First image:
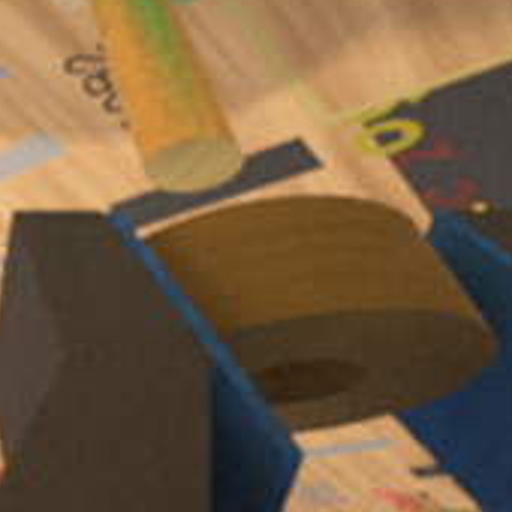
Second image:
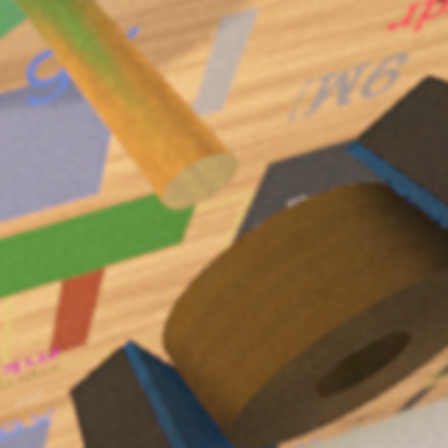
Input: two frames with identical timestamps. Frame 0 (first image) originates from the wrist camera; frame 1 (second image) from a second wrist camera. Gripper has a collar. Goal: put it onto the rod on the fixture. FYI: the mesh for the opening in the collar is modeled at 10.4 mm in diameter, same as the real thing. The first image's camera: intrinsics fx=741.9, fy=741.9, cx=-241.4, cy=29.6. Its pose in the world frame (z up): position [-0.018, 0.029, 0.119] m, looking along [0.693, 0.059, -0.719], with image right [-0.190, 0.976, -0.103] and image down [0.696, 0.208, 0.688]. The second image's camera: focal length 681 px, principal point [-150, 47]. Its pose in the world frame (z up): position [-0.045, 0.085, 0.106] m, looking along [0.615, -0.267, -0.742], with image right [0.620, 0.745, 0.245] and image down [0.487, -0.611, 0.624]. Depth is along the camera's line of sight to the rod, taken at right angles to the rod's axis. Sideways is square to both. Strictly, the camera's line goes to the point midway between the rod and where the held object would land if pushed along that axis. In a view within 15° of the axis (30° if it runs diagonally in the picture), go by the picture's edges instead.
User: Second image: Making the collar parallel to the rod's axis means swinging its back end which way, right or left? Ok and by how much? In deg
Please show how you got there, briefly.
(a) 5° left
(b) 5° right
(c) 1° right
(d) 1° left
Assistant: Leading end at [279, 278]
10 mm back along its center line: [362, 365]
If it were straight, that would be at [354, 370]
The difference has a component of 9.7 px right
At about 11.2 px/mm, that's 9.7 / 11.2 = 0.9 mm
Its back end leans asin(0.9 / 10) = 5° that way, so its leading end points left
Answer: a
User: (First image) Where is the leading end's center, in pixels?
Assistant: [244, 275]
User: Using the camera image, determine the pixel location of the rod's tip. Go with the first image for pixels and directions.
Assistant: [192, 165]
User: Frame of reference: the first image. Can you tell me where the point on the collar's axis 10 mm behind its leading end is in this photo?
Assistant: [296, 382]
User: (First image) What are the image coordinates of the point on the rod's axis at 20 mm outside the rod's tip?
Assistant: [261, 344]
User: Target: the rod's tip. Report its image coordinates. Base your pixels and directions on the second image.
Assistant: [200, 182]
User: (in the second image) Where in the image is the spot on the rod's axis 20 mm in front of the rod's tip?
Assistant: [325, 336]
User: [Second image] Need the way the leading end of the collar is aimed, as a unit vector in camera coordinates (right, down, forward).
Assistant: [-0.30, -0.56, 0.77]
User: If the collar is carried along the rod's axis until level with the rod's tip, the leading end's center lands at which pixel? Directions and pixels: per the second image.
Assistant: [198, 178]
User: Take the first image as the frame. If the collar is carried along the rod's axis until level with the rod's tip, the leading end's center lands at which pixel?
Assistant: [198, 160]
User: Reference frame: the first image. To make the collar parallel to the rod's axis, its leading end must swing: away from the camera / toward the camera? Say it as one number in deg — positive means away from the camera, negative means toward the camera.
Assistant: 3
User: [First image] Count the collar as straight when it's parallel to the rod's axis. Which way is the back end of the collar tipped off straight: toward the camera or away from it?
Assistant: The back end is tipped away from the camera.
